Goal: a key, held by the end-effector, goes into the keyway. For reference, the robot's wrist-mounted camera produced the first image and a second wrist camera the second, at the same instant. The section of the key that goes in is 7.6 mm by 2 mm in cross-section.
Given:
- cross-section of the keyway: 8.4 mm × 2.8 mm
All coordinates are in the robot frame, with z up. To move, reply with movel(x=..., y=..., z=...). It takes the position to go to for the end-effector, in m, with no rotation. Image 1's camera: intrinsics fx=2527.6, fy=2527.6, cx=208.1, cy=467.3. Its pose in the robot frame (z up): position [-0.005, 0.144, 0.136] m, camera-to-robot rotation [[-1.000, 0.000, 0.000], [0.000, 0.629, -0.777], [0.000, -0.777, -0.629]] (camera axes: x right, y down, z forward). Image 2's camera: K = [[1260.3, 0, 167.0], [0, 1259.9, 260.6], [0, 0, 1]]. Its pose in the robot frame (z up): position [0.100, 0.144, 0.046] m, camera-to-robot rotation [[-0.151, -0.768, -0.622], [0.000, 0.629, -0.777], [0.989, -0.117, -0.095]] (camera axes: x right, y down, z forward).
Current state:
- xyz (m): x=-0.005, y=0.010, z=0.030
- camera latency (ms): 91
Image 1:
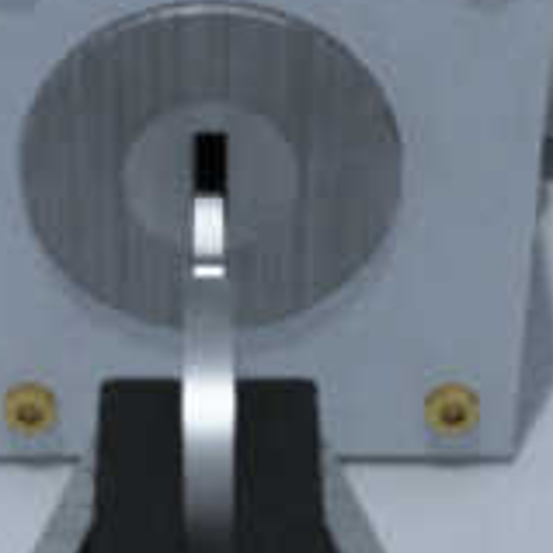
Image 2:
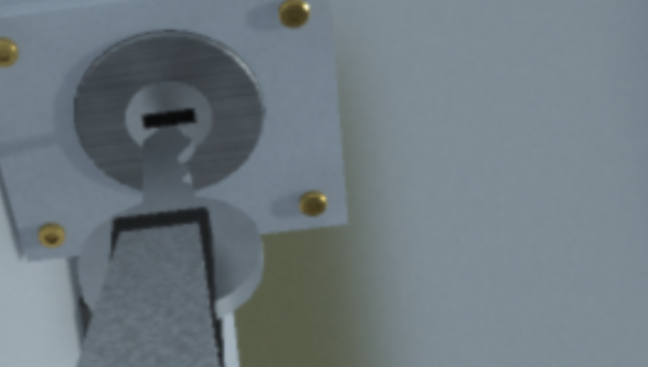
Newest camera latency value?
91 ms
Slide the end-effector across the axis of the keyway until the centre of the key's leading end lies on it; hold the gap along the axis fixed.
movel(x=-0.005, y=0.010, z=0.030)
